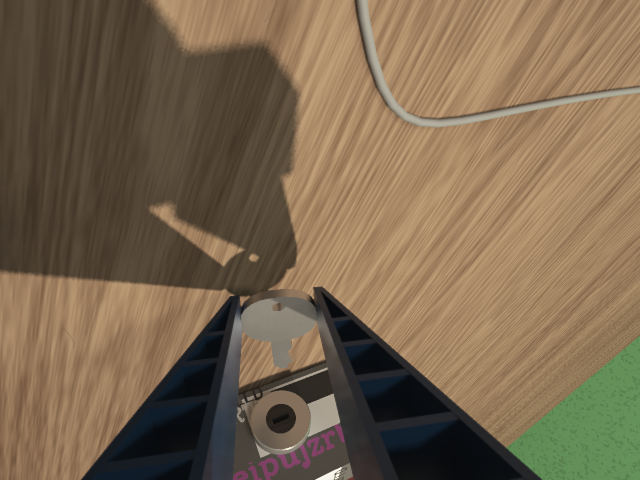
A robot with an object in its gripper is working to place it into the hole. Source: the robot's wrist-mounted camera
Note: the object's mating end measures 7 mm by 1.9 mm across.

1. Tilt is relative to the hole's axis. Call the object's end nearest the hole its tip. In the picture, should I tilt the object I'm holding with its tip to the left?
Yes

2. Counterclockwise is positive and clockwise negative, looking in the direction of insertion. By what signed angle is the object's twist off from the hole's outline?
-16.6°

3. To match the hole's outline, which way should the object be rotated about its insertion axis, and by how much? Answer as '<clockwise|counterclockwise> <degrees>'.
counterclockwise 16.6

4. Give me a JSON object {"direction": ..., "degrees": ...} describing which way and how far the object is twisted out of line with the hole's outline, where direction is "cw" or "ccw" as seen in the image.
{"direction": "cw", "degrees": 16.6}

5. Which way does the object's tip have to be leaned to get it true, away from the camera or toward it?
Toward

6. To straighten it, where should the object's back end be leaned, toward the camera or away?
It should be leaned away from the camera.
